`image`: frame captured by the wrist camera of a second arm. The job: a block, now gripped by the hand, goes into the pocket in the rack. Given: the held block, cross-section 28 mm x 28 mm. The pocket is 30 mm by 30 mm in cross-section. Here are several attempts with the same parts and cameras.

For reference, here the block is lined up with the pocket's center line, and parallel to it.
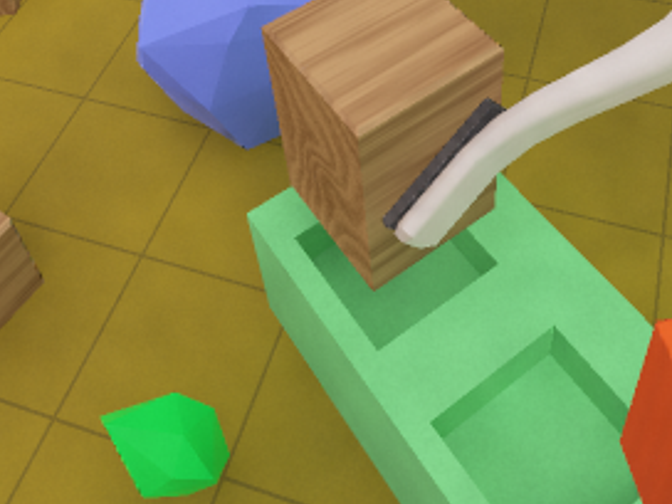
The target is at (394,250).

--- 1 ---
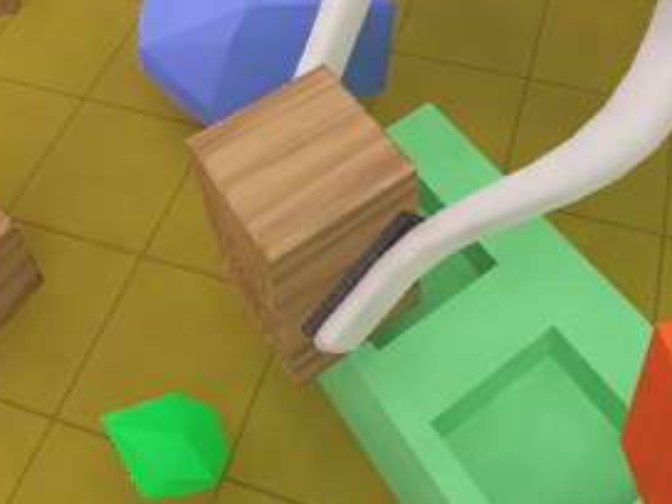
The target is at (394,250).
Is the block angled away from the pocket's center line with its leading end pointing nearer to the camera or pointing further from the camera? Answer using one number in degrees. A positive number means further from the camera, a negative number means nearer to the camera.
0

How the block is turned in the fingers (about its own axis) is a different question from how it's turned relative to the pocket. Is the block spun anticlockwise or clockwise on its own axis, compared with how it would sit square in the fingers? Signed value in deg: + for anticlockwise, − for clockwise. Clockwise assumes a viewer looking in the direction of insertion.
0

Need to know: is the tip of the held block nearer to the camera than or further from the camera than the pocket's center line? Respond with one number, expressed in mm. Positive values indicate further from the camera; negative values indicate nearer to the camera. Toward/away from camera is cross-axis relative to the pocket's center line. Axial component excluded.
-7.4

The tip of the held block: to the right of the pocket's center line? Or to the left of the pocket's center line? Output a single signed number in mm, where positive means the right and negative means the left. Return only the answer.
-15.6

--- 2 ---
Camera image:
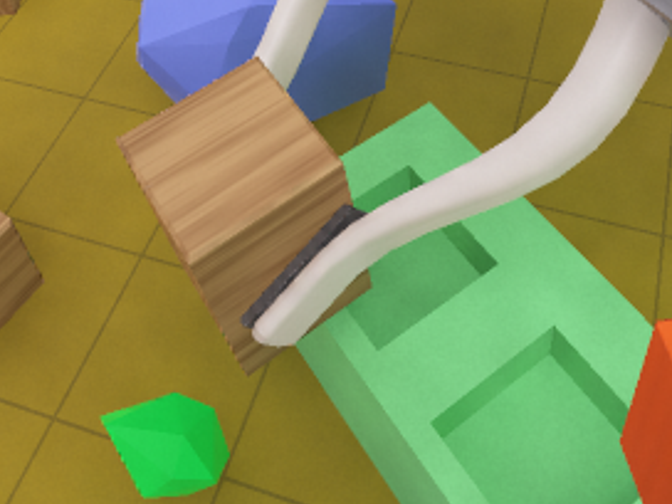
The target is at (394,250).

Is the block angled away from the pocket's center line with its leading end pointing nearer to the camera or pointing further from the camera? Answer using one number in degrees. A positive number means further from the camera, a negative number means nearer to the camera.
3

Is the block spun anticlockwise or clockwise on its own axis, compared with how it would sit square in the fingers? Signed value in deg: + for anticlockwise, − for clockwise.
0

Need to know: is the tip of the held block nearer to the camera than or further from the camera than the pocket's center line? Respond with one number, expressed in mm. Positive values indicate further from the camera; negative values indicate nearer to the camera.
-3.3

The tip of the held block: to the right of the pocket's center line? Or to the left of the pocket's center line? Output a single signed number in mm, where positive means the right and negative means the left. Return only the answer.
-24.5

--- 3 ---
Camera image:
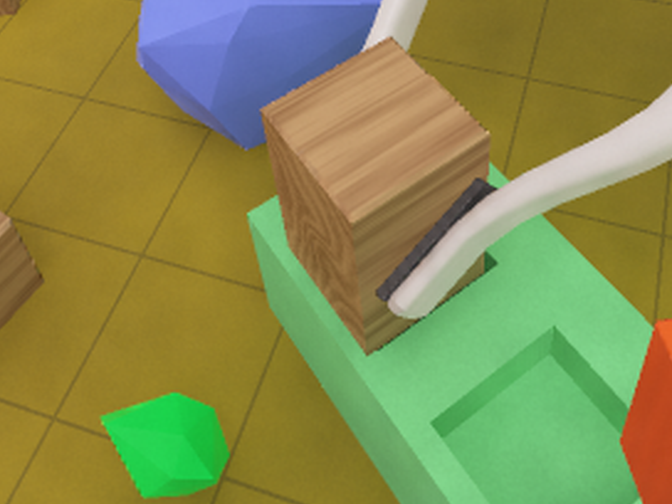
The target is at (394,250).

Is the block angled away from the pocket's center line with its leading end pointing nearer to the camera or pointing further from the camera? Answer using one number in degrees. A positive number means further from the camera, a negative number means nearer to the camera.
0

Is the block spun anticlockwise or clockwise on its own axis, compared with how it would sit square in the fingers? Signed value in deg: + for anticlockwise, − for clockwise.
0

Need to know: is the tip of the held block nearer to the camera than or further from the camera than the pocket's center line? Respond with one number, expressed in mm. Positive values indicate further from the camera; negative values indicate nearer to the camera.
-3.6

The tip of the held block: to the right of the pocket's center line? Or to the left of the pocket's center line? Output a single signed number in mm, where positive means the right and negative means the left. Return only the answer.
-2.2

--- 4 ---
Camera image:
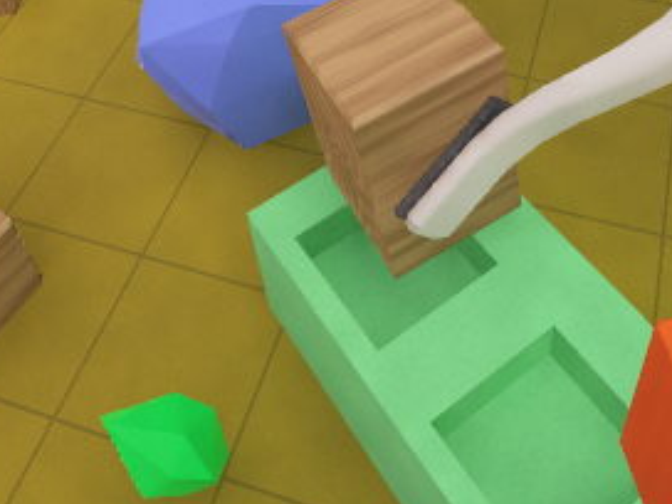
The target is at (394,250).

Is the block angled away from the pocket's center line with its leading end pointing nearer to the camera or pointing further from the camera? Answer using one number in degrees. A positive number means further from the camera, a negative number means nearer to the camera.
-1

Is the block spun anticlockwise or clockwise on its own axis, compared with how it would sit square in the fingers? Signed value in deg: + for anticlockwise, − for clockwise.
0

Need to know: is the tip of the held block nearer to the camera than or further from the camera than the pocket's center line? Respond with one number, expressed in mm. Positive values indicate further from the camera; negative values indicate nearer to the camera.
4.8

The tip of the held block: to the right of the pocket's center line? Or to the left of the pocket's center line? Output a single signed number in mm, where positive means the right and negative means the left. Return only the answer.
6.3

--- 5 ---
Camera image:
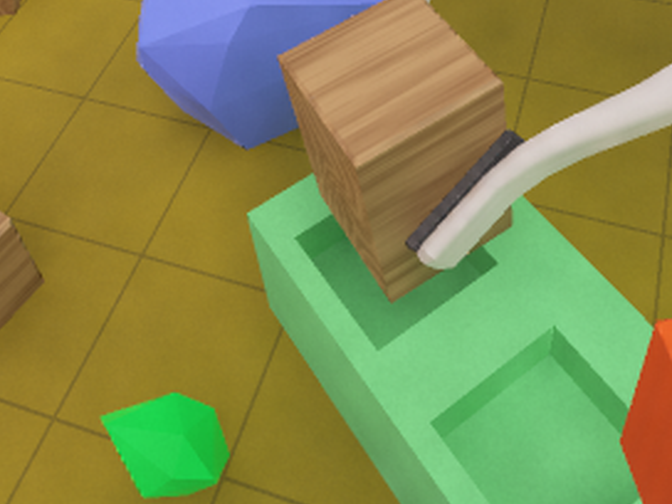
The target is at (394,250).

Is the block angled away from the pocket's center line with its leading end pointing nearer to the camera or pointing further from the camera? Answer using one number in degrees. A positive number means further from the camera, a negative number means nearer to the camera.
1

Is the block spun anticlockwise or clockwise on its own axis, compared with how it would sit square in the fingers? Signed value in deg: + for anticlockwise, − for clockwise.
-5

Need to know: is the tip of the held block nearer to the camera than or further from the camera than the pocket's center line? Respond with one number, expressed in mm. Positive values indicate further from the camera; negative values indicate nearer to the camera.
2.8

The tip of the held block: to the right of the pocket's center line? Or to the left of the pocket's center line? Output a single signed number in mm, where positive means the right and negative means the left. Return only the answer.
4.5

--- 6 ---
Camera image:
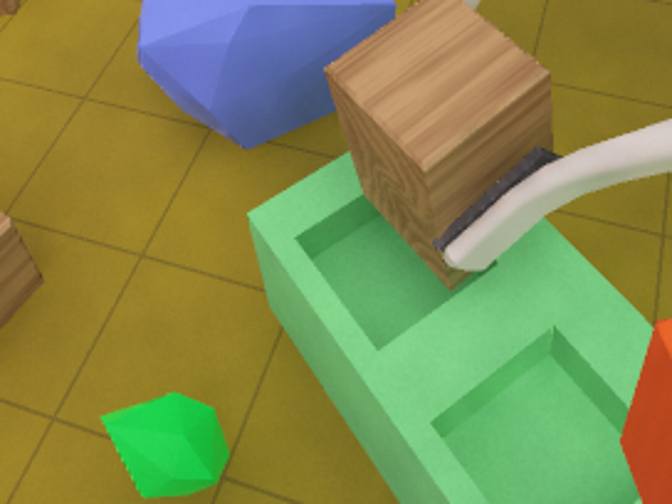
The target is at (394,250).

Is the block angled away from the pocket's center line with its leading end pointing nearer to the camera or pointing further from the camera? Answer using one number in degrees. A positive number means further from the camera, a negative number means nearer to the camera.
4

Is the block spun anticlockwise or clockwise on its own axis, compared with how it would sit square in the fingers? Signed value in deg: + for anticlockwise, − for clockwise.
15

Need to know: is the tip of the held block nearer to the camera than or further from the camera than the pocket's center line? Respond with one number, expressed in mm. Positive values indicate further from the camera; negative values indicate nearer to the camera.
8.3

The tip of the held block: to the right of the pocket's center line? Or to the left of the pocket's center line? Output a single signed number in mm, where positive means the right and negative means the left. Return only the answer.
13.3

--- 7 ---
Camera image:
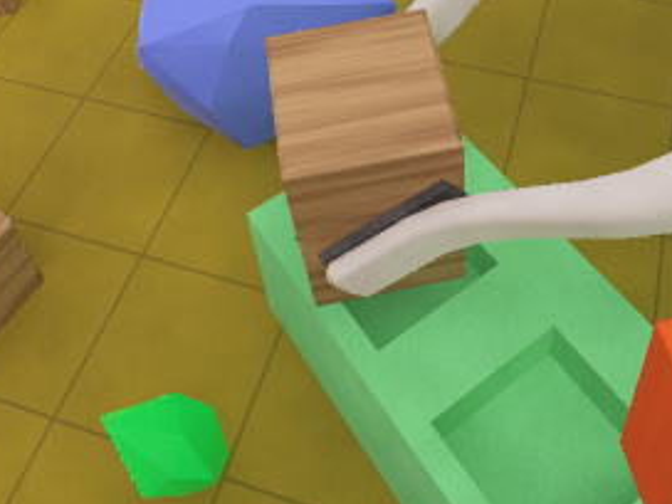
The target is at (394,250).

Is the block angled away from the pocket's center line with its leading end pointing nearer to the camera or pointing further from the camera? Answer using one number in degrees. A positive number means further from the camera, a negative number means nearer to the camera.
4

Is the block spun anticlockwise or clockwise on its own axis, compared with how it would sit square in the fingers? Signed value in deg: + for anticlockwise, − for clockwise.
0

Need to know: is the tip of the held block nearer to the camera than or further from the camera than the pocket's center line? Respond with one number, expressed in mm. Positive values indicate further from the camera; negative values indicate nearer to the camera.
-1.8

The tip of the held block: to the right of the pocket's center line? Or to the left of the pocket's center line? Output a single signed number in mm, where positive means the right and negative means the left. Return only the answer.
-2.8
